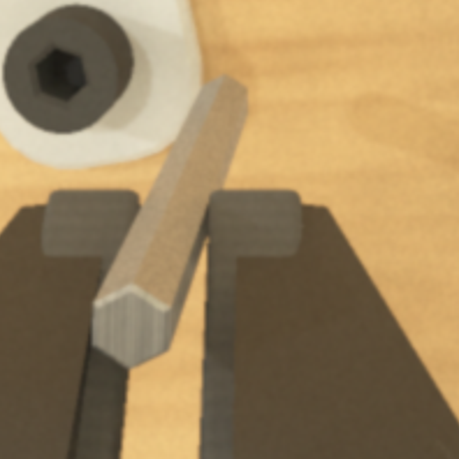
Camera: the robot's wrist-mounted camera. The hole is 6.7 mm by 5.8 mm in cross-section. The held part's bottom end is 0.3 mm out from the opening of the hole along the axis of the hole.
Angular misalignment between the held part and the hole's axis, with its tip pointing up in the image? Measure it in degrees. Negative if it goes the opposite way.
-1

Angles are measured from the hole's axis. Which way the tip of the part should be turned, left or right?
It should be turned to the right.

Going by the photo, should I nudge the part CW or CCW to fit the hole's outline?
Nudge it 14° CCW.

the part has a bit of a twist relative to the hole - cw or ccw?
cw

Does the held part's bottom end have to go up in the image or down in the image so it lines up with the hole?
Up
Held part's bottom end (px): (225, 99)
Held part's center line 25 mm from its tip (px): (199, 162)
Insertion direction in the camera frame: [0.14, -0.10, 0.99]
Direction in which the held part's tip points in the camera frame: [0.08, -0.08, 0.99]
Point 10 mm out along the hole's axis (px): (34, 98)
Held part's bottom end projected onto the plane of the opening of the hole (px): (225, 98)
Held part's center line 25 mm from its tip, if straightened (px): (184, 165)
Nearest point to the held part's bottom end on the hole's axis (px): (58, 77)
